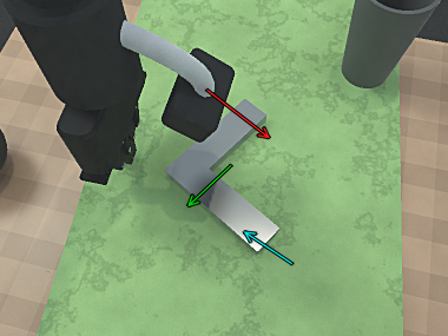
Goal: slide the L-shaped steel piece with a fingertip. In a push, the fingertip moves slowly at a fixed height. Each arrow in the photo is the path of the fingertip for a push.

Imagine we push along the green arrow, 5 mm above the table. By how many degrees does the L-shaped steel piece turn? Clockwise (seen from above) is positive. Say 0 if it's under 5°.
0
